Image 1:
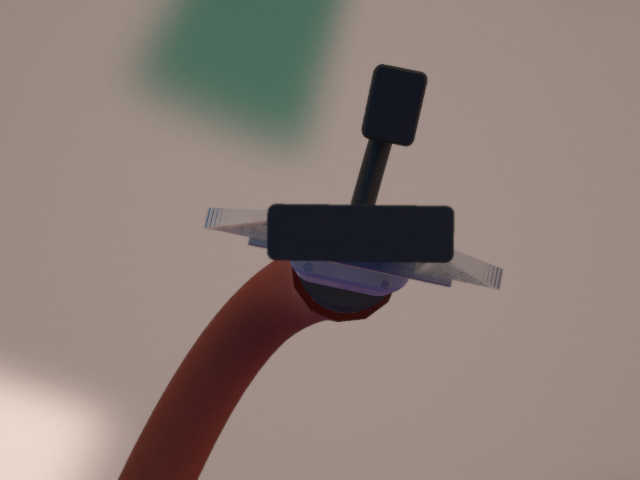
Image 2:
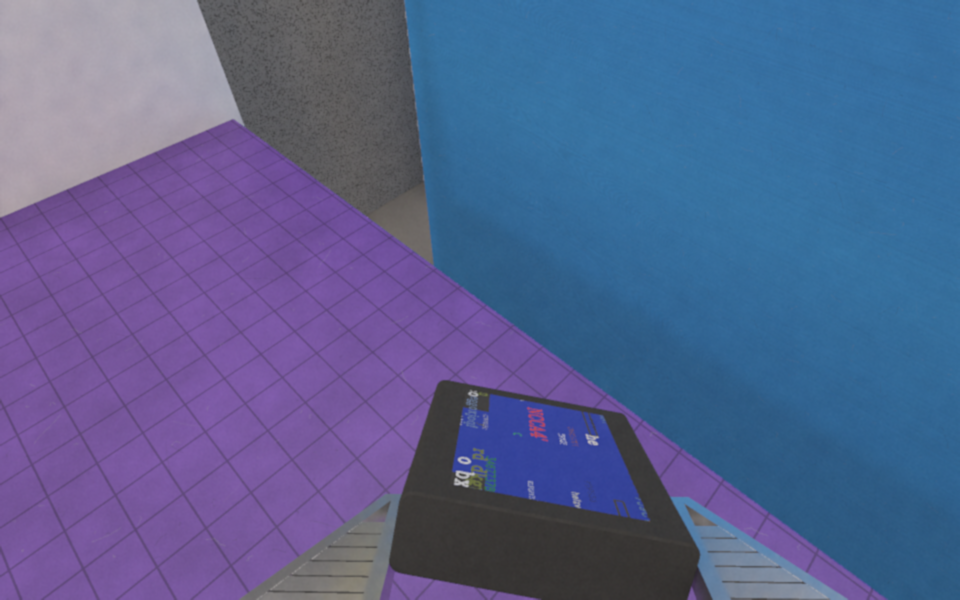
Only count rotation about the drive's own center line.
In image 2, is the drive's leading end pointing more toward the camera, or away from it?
away
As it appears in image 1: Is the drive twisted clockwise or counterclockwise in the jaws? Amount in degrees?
counterclockwise, 11°
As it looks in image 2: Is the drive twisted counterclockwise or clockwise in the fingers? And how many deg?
clockwise, 11°
